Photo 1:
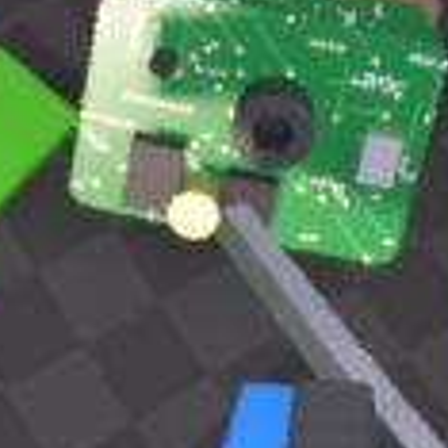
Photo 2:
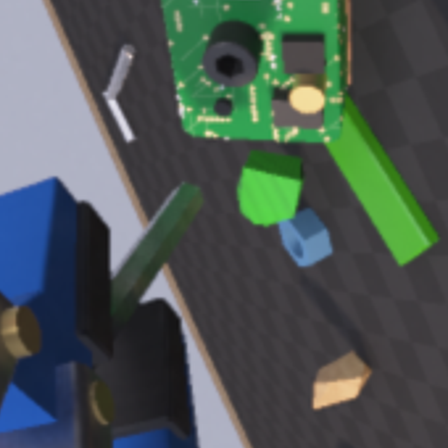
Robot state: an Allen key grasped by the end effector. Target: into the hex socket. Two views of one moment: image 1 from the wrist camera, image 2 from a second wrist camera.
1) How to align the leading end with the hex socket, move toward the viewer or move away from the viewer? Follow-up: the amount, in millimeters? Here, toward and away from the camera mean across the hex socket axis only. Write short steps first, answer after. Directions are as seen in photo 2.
Photo 2: leading end at (188, 196), hex socket at (229, 66)
Photo 1: leading end at (234, 222), hex socket at (273, 134)
Let g be the gap along the axis, d the offset away from photo 2's camera, and s the offset to the right in photo 2
s ≈ -0.2 mm
In photo 2 it looks 24.7 mm out along the axis: 0.65 g + 0.76 d = 24.7
In photo 1 it looks -4.0 mm across the axis (right is positive): -0.89 d - 0.46 s = -4.0
Solving: g = 32.6 mm, d = 4.6 mm
=> Toward, 4.6 mm
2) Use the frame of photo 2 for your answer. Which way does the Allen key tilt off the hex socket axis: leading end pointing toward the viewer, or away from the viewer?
Away
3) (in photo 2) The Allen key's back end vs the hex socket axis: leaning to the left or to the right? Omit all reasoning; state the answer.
Left
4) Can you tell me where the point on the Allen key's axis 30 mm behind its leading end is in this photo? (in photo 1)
(348, 372)
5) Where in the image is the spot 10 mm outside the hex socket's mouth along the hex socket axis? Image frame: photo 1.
(271, 163)
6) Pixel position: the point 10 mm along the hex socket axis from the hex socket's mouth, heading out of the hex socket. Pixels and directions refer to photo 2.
(220, 98)
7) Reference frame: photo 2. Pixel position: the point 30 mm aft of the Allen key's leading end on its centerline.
(139, 268)
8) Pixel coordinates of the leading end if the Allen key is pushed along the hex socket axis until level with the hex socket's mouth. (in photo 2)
(223, 82)
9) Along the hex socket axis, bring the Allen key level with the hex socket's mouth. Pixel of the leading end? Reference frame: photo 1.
(245, 117)
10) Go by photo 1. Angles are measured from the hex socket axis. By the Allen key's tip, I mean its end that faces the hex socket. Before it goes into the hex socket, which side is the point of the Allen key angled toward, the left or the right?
It's angled toward the left.
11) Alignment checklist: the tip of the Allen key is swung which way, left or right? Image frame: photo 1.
left
